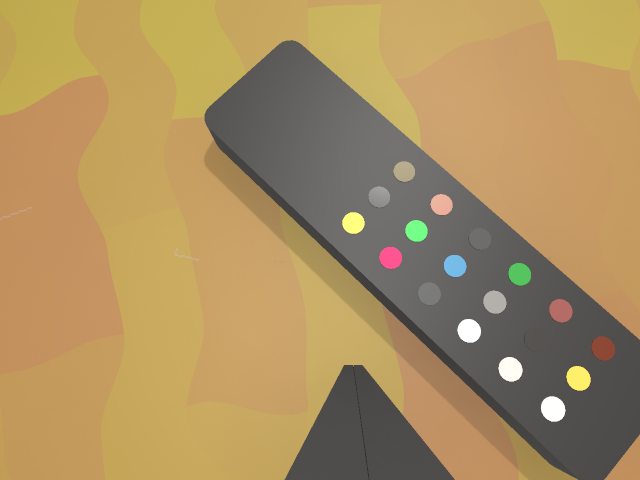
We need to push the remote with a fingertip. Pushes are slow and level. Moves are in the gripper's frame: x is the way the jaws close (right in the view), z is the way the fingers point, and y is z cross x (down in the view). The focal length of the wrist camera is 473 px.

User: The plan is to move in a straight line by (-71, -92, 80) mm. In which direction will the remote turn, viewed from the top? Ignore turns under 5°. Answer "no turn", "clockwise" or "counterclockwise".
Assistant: no turn

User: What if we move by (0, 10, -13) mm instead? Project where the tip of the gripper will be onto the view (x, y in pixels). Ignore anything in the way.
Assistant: (354, 437)
